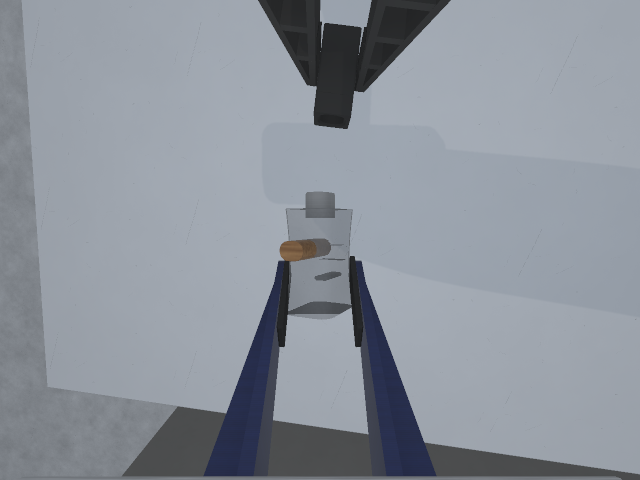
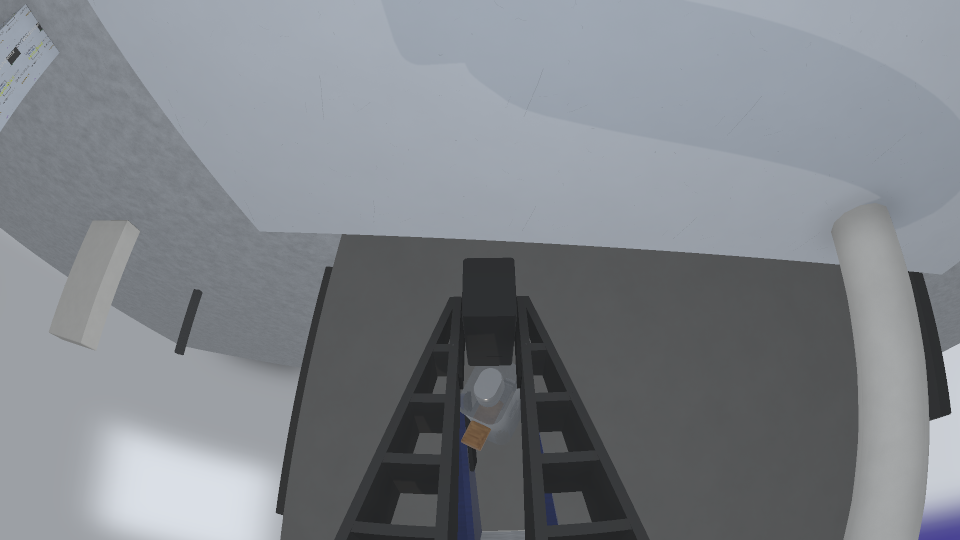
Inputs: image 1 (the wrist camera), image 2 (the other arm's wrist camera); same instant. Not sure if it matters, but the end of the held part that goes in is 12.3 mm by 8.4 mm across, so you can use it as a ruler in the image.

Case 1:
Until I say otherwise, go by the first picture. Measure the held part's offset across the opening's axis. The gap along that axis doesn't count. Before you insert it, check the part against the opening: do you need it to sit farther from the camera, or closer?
Farther
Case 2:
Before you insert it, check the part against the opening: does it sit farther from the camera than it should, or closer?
Closer
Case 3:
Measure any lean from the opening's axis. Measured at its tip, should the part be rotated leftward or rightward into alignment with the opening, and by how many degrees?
Rightward, 7°
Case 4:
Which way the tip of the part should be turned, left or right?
It should be turned to the right.
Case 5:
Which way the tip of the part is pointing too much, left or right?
It points too much to the left.
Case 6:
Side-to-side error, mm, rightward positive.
-0.8 mm
